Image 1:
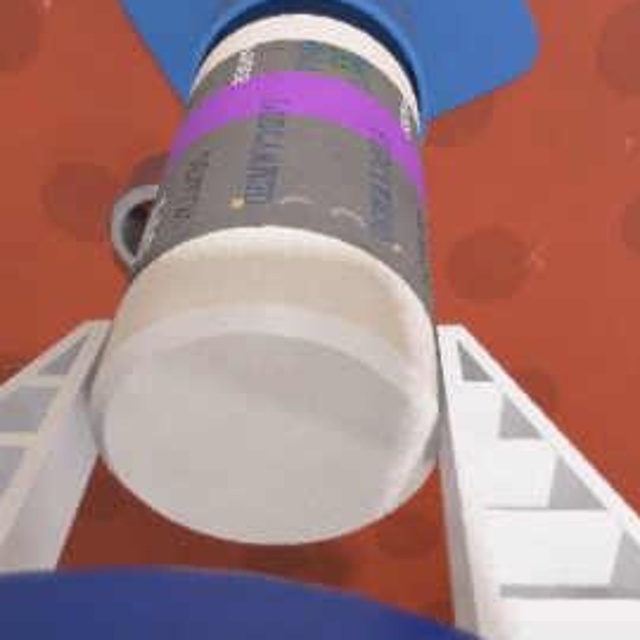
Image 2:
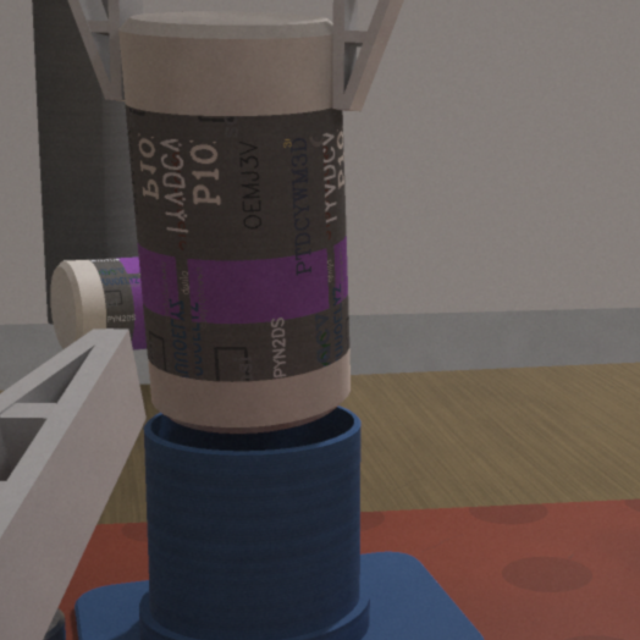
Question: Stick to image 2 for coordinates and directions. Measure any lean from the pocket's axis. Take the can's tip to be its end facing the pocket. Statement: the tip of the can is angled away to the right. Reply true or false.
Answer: true

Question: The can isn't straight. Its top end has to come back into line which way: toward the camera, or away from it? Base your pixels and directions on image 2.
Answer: away

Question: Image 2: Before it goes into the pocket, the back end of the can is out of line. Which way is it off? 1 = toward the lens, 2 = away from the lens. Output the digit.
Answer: 1

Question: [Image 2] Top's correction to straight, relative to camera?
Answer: 6.5° away from the camera.
